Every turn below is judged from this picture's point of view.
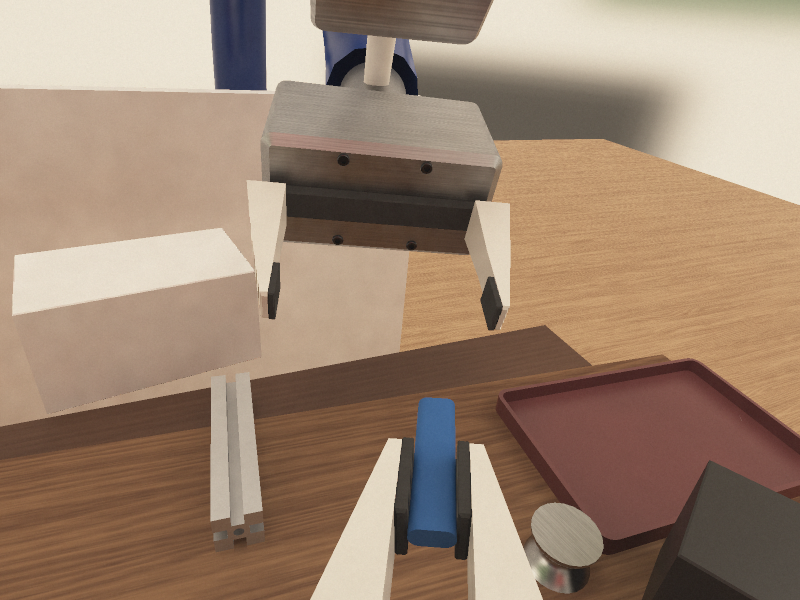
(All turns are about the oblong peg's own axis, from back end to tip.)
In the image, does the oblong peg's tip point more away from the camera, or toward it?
Away
